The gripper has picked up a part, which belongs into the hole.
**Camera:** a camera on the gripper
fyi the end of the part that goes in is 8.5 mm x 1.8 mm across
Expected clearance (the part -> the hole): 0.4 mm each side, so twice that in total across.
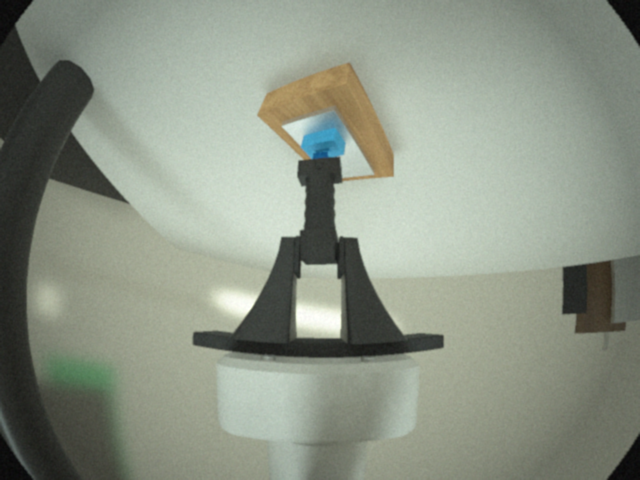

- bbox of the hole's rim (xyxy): [314, 148, 330, 153]
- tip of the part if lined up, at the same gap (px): [321, 154]
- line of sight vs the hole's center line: 54.4°

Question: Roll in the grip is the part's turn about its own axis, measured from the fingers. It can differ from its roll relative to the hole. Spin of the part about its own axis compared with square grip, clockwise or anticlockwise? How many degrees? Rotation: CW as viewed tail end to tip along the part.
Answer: Can't tell exactly from this view: probably between 15.0° clockwise and 13.0° anticlockwise. I'd look again from closer, or from another side.

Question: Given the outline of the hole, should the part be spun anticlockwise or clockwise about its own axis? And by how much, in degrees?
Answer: Can't tell exactly from this view: somewhere between 6.0° anticlockwise and 35.0° anticlockwise. I'd look again from closer, or from another side.
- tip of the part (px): [320, 153]
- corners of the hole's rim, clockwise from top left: [314, 151], [328, 148], [330, 150], [316, 153]

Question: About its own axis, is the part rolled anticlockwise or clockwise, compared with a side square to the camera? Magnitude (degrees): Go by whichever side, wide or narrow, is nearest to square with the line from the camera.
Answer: Hard to tell from this view: probably between 9.0° clockwise and 19.0° anticlockwise. I'd look again from closer, or from another side.

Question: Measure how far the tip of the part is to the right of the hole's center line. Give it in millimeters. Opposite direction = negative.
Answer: -0.7
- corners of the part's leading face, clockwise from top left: [313, 153], [327, 151], [327, 153], [313, 154]
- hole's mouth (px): [322, 150]
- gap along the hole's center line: 2.7 mm

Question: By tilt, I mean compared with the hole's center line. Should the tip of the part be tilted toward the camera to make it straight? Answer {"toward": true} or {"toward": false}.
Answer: {"toward": true}

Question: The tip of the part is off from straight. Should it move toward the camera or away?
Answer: toward

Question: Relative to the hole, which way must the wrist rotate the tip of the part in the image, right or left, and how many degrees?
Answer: Right, 7.9 degrees
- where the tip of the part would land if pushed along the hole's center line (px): [321, 149]
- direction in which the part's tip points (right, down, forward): [0.01, -0.94, 0.33]
